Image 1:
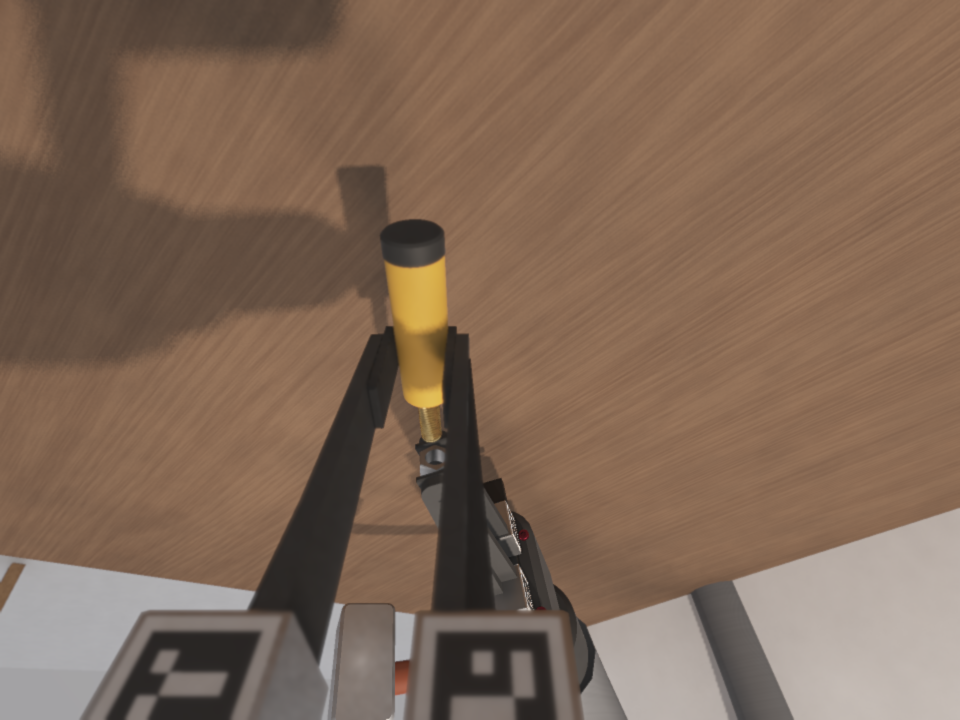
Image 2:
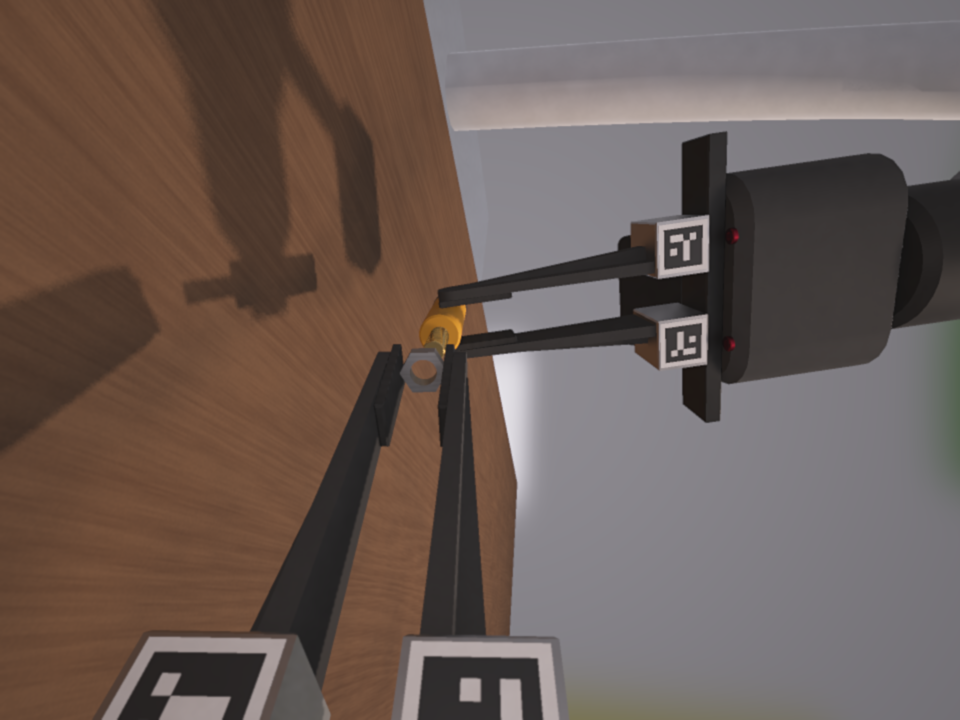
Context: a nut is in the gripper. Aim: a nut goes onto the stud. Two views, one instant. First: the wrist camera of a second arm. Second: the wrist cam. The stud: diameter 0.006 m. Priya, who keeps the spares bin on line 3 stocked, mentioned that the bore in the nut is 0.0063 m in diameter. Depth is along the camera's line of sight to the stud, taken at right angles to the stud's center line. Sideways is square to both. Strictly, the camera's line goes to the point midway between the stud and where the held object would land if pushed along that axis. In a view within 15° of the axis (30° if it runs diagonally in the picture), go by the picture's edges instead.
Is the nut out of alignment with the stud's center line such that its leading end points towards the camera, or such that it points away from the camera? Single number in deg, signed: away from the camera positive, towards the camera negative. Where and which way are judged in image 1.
4.0

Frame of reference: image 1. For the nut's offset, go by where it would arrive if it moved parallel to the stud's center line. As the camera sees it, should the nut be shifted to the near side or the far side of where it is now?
the near side
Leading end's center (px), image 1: (435, 457)
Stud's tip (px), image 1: (431, 434)
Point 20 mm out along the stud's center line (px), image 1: (435, 476)
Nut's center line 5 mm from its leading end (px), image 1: (435, 468)
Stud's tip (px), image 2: (433, 351)
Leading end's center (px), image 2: (424, 366)
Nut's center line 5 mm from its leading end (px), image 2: (423, 372)
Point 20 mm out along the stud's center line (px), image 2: (424, 376)
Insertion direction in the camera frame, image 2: [0.02, -0.29, 0.96]
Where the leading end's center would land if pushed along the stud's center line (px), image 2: (429, 353)
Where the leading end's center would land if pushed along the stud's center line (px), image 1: (433, 431)
